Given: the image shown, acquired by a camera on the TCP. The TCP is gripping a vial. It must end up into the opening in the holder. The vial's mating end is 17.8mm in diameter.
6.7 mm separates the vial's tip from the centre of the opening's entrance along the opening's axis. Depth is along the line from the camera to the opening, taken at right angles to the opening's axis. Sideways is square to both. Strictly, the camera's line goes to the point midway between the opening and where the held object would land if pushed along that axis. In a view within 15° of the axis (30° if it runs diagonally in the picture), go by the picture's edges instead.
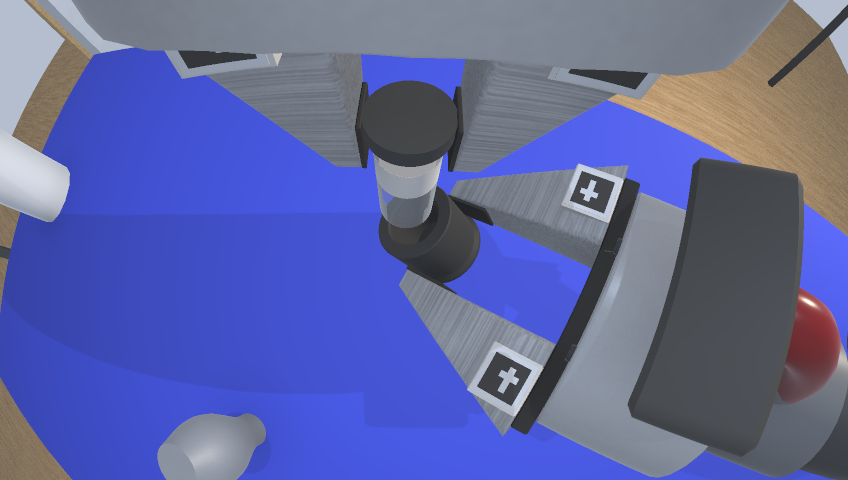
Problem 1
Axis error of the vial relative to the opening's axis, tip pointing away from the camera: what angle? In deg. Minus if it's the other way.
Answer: 27
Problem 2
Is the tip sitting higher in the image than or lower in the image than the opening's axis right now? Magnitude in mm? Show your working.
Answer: Tip at x=405, y=205, opening at x=412, y=218
Gap along the axis ≈ 6.7 mm
Pushed straight in, it lands at x=415, y=213
Its miss has a component of 5.6 px up in the image
Scale that way ≈ 2.78 px/mm
Offset = 5.6 / 2.78 = 2.0 mm
Answer: 2.0 mm higher
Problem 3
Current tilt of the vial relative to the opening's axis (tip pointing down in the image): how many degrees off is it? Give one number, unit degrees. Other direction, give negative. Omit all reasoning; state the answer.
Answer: 18
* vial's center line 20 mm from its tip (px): x=407, y=176
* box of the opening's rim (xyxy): [389, 195, 436, 243]
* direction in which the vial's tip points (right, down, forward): [-0.07, 0.32, 0.95]
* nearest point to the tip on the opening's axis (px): x=402, y=210
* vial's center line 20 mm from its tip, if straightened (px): x=372, y=174
